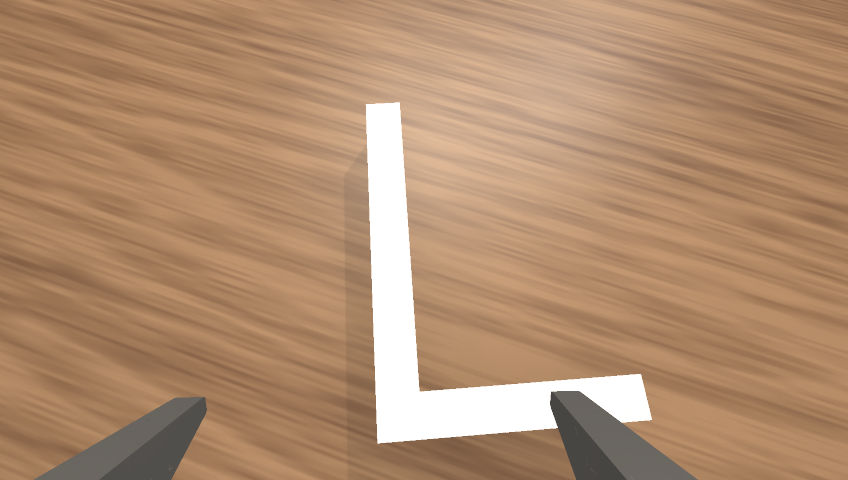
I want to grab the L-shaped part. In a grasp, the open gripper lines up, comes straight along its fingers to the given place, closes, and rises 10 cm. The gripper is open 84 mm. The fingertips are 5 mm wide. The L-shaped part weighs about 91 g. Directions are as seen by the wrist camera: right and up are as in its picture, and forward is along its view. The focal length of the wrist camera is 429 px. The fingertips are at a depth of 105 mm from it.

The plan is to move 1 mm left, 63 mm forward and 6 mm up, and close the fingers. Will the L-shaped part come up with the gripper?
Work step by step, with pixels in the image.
Open fingertips: (284, 325) and (500, 322)
Their height above the table: 26 mm
Way in: clear.
The fingers overlap it by 3 mm from their tips.
Width at the pads: 15 mm
Once gripped, the pads press on it head-on.
Weight: about 91 g
Center of mass: (437, 308)
The pads can hold that.
Answer: Yes.

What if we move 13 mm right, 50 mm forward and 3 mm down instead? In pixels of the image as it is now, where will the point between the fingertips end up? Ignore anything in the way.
(429, 356)

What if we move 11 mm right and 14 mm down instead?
(424, 456)

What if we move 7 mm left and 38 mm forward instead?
(371, 358)

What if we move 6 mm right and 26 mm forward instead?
(408, 368)

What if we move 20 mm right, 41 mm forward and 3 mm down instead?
(451, 365)
